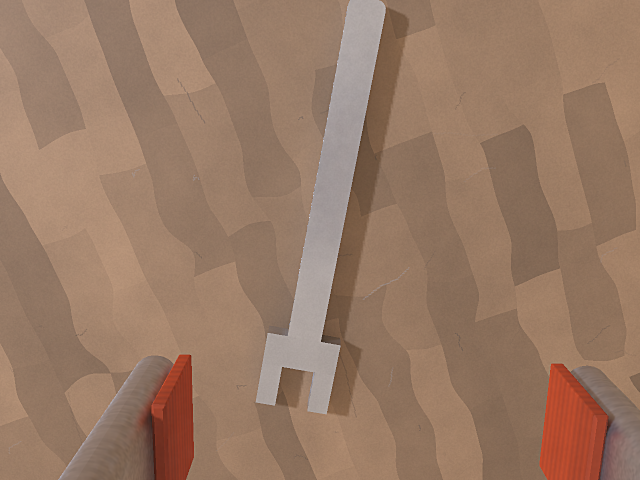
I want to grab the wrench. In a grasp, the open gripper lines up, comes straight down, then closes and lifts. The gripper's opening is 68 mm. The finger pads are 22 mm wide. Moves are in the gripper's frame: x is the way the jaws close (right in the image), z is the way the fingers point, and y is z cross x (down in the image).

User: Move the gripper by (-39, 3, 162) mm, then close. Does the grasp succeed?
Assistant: No

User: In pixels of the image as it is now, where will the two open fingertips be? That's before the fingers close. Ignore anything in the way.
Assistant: (179, 233) and (332, 236)

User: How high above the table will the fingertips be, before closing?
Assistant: 3 mm
